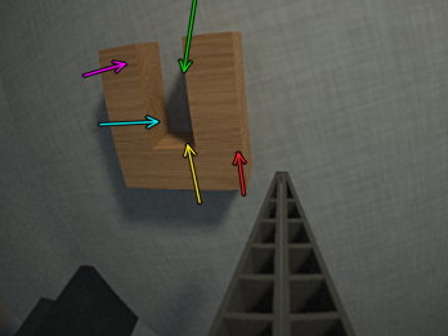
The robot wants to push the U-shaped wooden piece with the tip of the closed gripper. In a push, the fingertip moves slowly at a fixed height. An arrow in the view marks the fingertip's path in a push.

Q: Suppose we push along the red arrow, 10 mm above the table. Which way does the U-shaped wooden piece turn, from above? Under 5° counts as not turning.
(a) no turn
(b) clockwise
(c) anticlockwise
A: c
